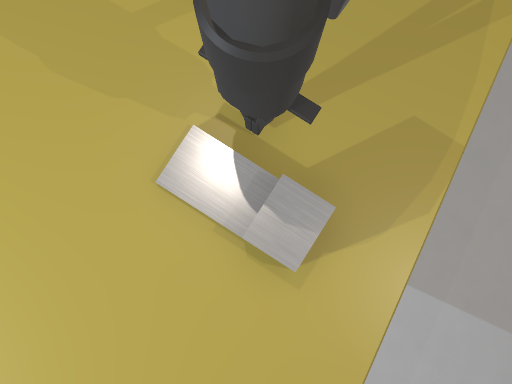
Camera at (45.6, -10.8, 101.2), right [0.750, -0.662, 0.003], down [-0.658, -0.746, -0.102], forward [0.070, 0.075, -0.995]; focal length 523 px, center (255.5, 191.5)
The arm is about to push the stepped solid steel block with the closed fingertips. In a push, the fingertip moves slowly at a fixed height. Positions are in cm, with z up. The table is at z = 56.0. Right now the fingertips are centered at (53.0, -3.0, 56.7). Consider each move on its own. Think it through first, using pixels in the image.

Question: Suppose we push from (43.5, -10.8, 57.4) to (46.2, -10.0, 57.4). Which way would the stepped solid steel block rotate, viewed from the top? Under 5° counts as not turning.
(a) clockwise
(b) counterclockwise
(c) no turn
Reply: Center of mass: (266, 211)
Path: (235, 263) to (253, 233)
Looking along the push, its line passes 0.1 cm right of the center of mass.
That leaves almost no lever to turn it.
Answer: c

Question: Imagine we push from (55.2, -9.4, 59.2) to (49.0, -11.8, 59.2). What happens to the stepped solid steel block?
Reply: Center of mass: (266, 211)
Path: (331, 153) to (293, 227)
Looking along the push, its line passes 2.5 cm left of the center of mass.
Pushing on the left turns it clockwise.
Answer: It slides, and turns clockwise by about 25° (seen from above).

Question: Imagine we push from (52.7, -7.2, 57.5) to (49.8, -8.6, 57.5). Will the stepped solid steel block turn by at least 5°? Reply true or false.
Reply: Center of mass: (266, 211)
Path: (289, 158) to (273, 192)
Looking along the push, its line passes 0.1 cm right of the center of mass.
That leaves almost no lever to turn it.
Answer: false

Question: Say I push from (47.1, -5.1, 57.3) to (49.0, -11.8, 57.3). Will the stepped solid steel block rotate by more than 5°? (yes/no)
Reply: Center of mass: (266, 211)
Path: (222, 183) to (292, 228)
The line of the push goes through the center of mass.
That leaves almost no lever to turn it.
Answer: no

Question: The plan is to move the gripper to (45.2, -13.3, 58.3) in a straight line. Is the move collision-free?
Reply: Path of the gripper's tip: (258, 121) to (271, 272)
Height above the table: 0.7 cm to 2.3 cm
After 2.8 cm, a finger hits the stepped solid steel block at (248, 159).
Answer: No
